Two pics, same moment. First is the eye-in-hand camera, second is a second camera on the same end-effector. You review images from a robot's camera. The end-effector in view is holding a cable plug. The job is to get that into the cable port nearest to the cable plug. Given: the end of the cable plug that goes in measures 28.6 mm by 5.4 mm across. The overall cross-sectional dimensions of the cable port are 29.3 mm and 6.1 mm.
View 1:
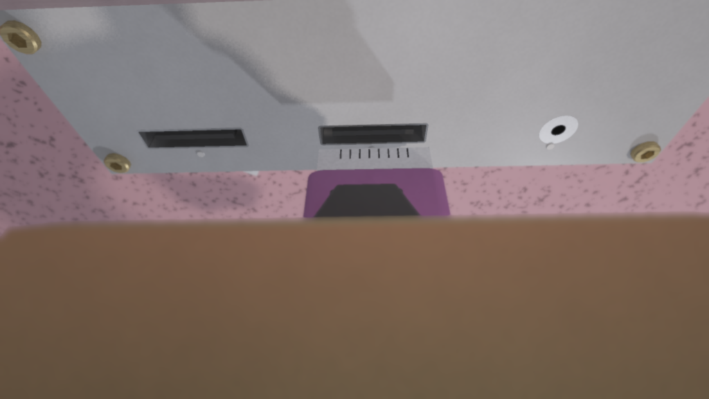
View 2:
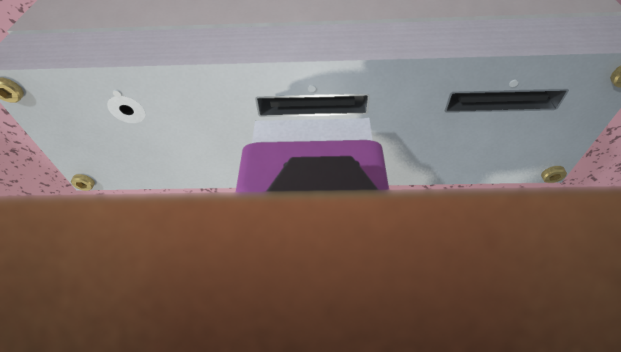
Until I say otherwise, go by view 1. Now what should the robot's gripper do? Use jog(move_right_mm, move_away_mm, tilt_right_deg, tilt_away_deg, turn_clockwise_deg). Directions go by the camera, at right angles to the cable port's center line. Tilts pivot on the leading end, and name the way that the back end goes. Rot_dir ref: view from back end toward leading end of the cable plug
jog(-0.1, -0.1, 0, 0, 0)
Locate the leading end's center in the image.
(373, 155)
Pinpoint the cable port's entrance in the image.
(372, 134)
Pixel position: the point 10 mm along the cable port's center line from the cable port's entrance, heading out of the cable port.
(373, 159)
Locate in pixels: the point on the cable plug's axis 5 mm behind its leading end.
(374, 168)
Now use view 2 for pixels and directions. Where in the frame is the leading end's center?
(312, 126)
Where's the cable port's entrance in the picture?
(312, 105)
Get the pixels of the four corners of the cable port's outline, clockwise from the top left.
(256, 98), (367, 95), (366, 112), (260, 115)
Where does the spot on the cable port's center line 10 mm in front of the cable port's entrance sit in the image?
(312, 131)
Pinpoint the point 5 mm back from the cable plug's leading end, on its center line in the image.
(312, 140)
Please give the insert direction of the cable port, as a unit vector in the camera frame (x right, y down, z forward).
[0.01, -0.77, 0.63]
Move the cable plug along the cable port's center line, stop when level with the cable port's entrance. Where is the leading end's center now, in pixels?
(312, 105)
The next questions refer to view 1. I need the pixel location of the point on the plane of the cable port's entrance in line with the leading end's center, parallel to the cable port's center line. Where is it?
(373, 134)
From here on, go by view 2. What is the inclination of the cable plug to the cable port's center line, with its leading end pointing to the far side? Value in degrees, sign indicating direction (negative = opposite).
0
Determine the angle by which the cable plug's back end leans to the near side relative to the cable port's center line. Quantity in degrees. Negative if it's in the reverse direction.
0
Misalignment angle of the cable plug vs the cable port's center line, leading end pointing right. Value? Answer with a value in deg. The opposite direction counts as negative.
0
